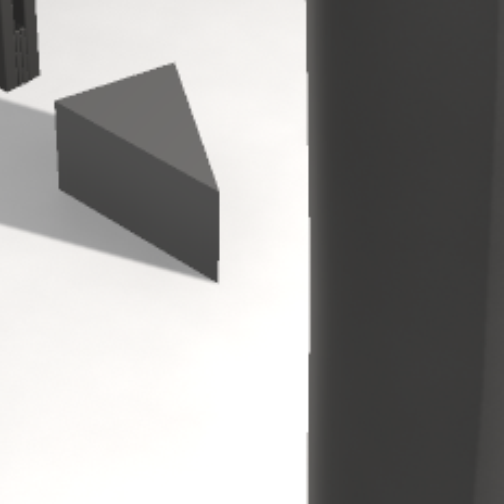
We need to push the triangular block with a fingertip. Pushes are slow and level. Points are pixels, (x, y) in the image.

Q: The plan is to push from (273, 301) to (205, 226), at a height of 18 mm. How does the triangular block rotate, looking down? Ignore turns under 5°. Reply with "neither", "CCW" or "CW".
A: neither
